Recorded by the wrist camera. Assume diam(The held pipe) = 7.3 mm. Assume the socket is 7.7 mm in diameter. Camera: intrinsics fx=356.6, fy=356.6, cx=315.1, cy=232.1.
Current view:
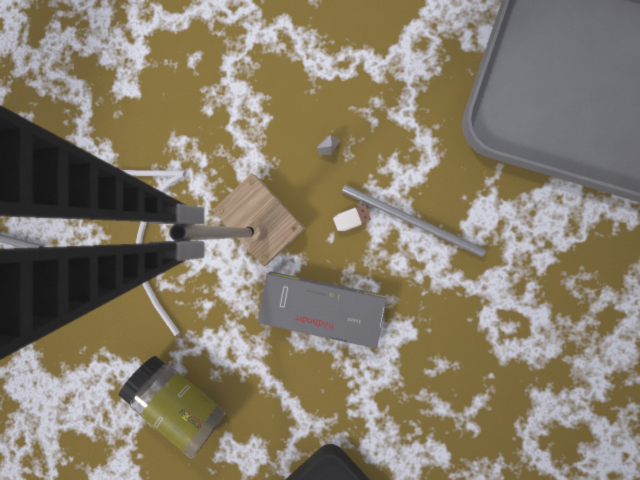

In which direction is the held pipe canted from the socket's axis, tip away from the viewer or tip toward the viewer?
Away
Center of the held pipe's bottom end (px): [247, 232]
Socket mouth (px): [249, 231]
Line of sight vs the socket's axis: 16 deg
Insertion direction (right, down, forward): [0.09, 0.00, 1.00]
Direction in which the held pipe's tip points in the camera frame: [0.03, 0.00, 1.00]
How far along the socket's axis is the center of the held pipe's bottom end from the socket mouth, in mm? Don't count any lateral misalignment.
Hard to tell from this far: probably 0 to 5 mm. A closer look would settle it.
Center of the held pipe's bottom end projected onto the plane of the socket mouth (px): [248, 232]
